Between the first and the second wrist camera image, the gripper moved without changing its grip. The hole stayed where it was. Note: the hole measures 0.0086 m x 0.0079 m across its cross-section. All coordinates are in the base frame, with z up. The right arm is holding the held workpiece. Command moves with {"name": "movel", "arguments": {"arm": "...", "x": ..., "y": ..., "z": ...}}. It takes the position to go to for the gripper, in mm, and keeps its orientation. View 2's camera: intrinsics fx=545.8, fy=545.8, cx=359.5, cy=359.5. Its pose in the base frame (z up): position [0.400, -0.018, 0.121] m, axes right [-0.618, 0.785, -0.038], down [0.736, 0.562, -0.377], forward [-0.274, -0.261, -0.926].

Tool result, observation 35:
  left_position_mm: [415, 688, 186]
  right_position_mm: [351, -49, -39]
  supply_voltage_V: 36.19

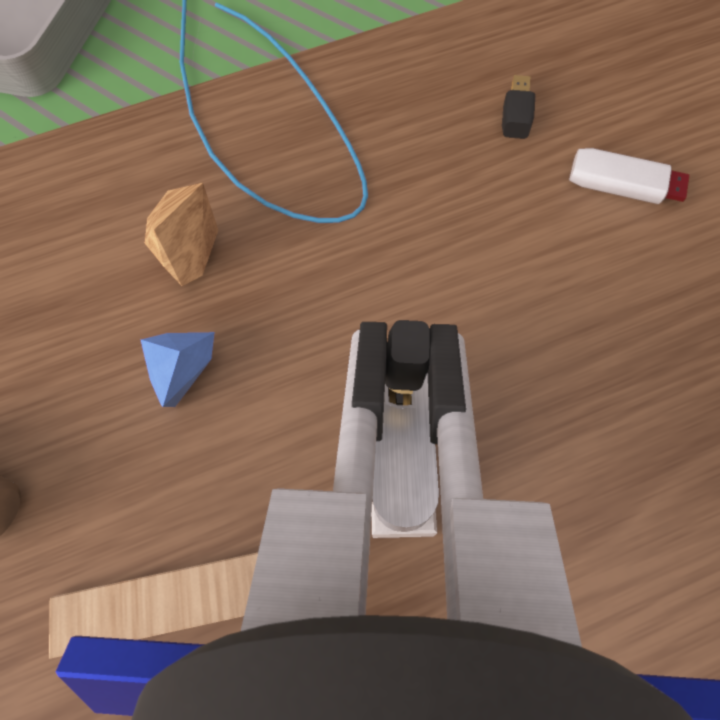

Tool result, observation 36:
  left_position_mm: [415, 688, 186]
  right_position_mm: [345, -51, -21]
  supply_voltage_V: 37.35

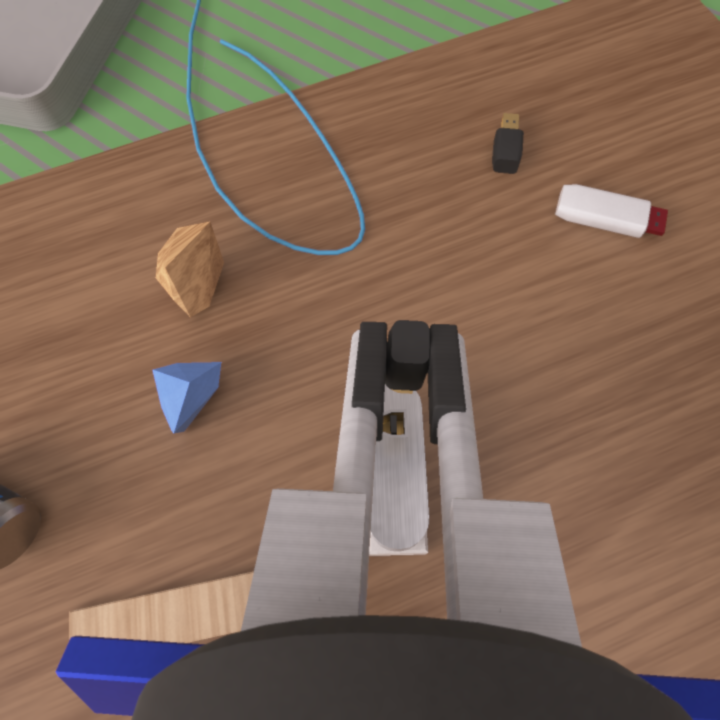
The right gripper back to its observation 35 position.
{"name": "movel", "arguments": {"arm": "right", "x": 351, "y": -49, "z": -39}}
